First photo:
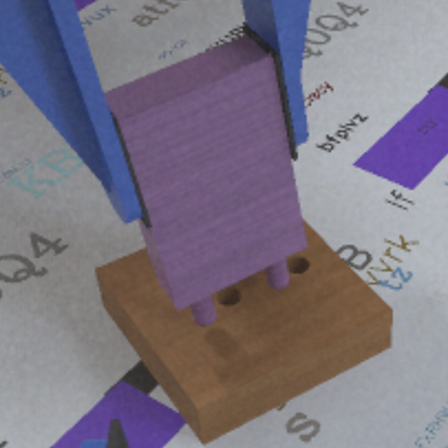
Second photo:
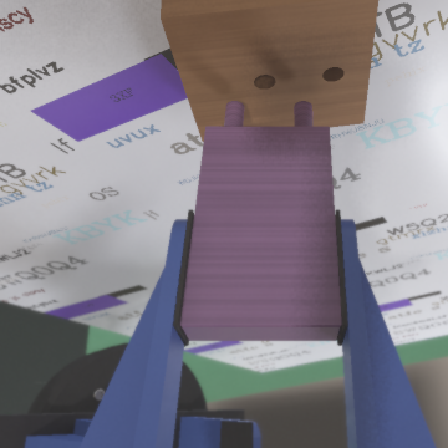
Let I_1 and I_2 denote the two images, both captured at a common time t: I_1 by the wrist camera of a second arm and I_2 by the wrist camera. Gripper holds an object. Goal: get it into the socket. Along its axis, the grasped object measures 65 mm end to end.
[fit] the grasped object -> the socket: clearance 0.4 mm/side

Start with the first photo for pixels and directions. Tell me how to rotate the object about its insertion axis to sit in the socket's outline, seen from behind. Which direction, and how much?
Counterclockwise, 3 degrees
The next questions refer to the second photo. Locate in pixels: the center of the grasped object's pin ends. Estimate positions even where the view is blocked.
[269, 105]
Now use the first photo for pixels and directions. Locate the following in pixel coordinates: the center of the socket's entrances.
[263, 280]
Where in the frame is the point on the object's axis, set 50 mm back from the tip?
[200, 135]
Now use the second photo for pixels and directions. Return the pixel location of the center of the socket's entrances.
[299, 78]
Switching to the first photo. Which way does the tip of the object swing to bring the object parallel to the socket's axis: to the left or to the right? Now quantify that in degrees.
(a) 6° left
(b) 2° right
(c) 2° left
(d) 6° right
a
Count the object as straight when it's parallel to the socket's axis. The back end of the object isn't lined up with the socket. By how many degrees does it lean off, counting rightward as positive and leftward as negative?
-6°
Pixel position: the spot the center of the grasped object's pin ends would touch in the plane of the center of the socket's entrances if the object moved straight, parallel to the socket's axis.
[243, 311]
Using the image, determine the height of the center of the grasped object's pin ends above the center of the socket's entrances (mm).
3.7 mm
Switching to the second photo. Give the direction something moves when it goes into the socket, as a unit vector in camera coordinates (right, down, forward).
[-0.10, -0.81, 0.57]
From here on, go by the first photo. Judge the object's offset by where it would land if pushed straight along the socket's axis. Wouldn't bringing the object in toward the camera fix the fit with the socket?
No
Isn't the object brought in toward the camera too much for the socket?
Yes
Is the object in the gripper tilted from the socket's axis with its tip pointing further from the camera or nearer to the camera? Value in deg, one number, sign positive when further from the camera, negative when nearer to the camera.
0
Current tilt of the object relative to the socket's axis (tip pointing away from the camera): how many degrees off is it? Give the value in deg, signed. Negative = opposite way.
0
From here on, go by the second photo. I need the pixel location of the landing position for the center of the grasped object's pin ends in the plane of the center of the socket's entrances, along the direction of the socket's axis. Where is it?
[268, 95]
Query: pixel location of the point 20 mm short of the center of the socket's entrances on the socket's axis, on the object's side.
[307, 134]
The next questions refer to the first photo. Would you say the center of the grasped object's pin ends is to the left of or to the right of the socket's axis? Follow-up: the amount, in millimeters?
Left, 5.5 mm
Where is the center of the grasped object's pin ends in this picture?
[242, 300]
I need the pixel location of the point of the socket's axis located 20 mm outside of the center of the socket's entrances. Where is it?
[259, 220]
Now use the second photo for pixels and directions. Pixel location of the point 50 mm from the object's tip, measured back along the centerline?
[264, 267]
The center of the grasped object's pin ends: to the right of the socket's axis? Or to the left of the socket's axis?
Left
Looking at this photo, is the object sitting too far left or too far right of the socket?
It's sitting too far left.
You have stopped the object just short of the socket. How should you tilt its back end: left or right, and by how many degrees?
Right, 6°
